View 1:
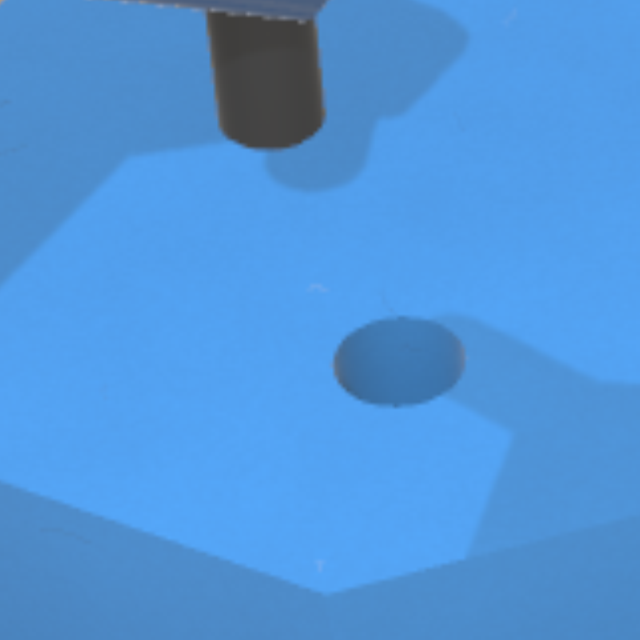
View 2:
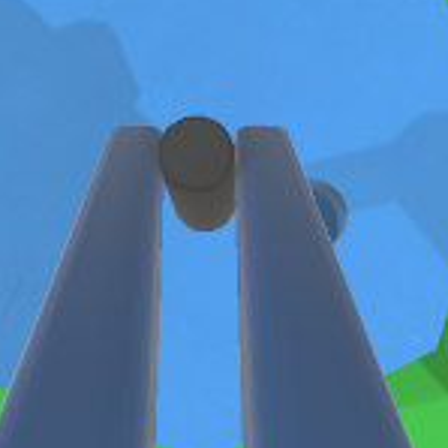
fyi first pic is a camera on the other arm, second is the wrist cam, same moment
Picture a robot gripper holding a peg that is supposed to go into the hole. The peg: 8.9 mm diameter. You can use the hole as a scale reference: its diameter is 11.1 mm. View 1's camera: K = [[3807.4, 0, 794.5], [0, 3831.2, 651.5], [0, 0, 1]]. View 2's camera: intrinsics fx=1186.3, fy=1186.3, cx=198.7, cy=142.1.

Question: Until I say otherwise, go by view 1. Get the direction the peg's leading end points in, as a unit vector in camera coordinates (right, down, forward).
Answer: [-0.01, 0.72, 0.69]
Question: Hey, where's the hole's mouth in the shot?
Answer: (399, 361)
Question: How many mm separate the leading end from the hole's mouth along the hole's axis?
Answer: 15.1 mm
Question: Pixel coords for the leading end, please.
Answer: (272, 122)
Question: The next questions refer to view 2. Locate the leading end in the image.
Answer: (204, 201)
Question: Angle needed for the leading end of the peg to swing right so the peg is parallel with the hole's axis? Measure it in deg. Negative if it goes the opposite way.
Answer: -2
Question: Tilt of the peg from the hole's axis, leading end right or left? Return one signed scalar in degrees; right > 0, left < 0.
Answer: 2
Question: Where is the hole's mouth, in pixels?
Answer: (311, 215)
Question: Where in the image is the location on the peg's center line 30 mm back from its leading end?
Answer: (196, 157)
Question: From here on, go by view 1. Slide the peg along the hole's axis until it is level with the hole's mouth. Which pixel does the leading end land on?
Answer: (289, 261)
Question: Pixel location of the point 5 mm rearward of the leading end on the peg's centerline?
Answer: (266, 72)
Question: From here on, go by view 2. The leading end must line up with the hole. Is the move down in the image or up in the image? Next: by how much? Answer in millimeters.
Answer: down, 0.1 mm
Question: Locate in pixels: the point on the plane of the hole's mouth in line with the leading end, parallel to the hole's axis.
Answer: (204, 214)
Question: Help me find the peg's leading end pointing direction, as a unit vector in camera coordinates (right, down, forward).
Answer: [0.04, 0.22, 0.98]
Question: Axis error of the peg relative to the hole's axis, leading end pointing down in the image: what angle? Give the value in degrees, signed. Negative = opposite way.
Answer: 2
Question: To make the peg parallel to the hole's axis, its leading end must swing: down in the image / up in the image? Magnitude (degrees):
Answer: up, 2 degrees
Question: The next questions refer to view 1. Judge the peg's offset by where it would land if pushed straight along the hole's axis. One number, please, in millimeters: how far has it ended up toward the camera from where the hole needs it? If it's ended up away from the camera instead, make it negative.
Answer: -14.0 mm
